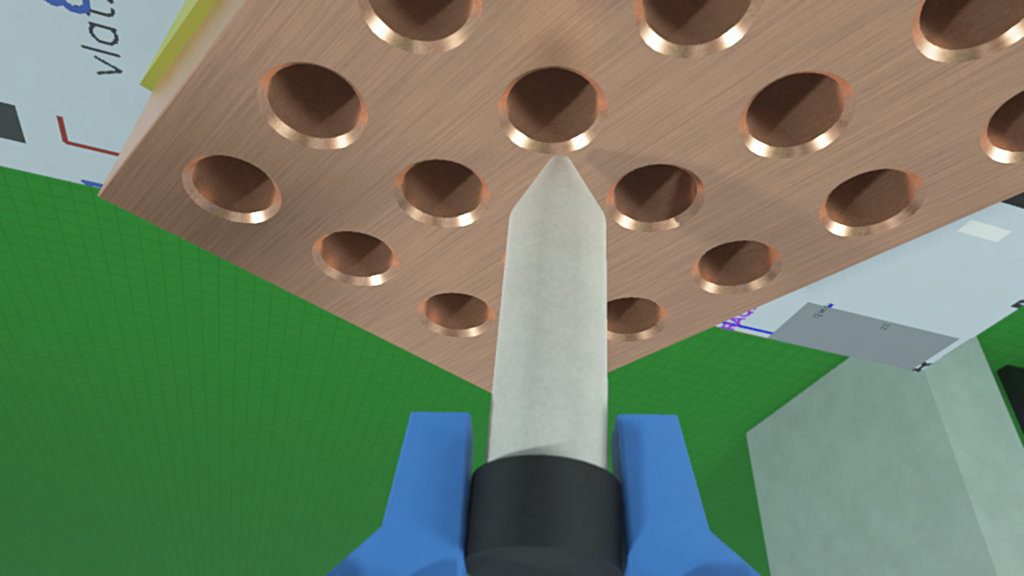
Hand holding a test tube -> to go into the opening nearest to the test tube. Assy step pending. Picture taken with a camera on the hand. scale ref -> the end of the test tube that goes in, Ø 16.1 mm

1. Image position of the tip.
(560, 163)

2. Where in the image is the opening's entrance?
(552, 112)

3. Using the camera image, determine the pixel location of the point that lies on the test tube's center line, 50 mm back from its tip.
(548, 416)

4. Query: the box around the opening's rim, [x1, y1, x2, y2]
[505, 73, 599, 148]

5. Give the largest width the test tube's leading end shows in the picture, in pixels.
22 px

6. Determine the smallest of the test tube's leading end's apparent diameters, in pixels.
16 px

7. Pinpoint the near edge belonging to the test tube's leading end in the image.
(560, 155)

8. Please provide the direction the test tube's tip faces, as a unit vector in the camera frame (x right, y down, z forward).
[0.07, -0.80, 0.60]

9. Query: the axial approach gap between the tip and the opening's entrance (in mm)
6 mm

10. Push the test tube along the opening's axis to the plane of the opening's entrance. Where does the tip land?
(559, 140)

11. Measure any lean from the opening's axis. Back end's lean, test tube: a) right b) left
b

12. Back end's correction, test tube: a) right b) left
a

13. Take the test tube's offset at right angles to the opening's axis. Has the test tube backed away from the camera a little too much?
Yes

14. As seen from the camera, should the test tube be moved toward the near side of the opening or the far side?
near

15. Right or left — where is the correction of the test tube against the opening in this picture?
Left

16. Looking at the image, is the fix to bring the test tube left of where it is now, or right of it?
The fix is to bring it left.

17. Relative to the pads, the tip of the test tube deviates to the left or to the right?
right
